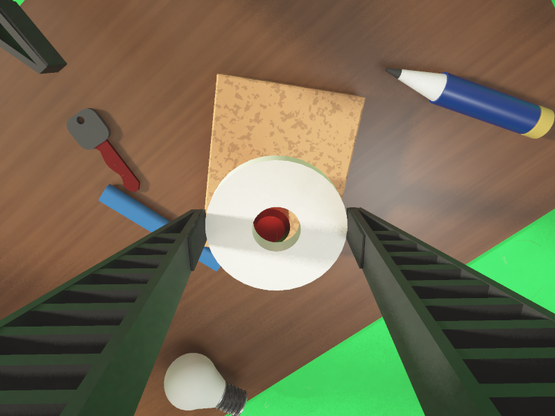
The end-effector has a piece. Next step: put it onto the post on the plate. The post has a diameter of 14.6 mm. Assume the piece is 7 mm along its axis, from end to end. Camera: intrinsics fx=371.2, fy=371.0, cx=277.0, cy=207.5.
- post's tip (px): (270, 229)
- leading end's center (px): (276, 221)
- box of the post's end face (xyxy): [255, 216, 284, 242]
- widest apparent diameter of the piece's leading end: 134 px
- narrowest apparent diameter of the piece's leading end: 124 px
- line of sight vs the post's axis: 24.2°
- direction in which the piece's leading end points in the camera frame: [-0.01, -0.36, 0.93]
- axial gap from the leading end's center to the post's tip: 4.4 mm
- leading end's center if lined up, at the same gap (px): (270, 234)
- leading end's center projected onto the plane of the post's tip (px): (276, 216)
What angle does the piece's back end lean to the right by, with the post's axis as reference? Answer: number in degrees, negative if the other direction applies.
0.0
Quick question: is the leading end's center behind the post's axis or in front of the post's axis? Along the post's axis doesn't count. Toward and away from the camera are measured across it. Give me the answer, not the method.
in front
